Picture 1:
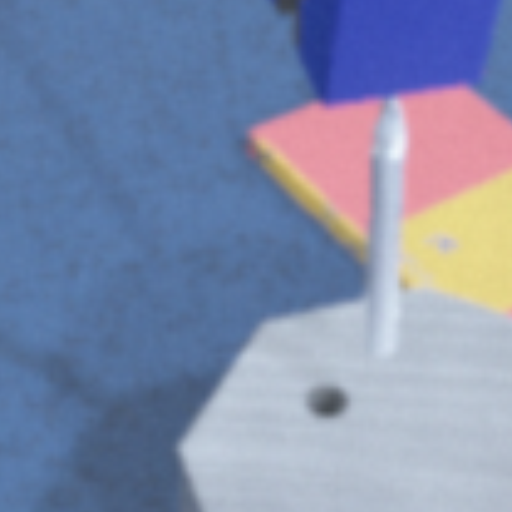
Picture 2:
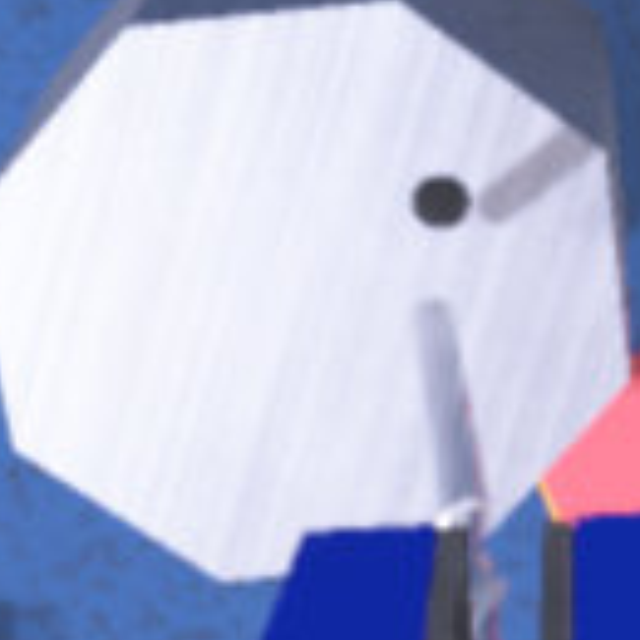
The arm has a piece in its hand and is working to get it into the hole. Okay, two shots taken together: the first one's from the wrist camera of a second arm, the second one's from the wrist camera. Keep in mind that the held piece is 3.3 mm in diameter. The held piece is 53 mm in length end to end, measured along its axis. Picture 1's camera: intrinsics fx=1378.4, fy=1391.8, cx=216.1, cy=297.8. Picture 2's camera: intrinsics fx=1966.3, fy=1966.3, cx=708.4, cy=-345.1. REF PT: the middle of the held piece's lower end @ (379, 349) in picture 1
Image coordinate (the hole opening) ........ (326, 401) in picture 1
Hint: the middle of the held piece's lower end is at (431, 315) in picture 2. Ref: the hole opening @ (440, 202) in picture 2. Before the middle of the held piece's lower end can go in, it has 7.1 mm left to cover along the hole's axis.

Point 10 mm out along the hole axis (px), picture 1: (332, 335)
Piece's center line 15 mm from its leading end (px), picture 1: (384, 225)
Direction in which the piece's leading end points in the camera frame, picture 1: [0.04, 0.81, 0.58]
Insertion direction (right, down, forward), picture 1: [-0.01, 0.70, 0.71]
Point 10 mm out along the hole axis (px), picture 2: (430, 274)
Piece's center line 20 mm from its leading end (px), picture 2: (460, 489)
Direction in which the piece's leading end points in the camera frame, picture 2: [-0.23, -0.23, 0.95]
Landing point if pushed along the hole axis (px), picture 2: (438, 262)
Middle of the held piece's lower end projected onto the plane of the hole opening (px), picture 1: (373, 395)

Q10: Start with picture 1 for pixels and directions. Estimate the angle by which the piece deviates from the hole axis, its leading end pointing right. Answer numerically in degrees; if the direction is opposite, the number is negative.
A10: 4

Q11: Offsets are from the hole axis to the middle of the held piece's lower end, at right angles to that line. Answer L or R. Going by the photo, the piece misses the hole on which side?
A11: R

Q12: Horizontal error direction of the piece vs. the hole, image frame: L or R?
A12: R

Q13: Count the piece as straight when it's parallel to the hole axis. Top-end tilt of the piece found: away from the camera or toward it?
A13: The top end is tilted 9° away from the camera.

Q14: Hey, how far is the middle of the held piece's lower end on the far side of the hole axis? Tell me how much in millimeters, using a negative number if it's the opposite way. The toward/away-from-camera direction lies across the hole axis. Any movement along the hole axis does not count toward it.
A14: 1.6

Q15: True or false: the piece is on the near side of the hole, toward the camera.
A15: False

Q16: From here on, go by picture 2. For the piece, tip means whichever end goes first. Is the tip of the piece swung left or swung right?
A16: It's swung left.
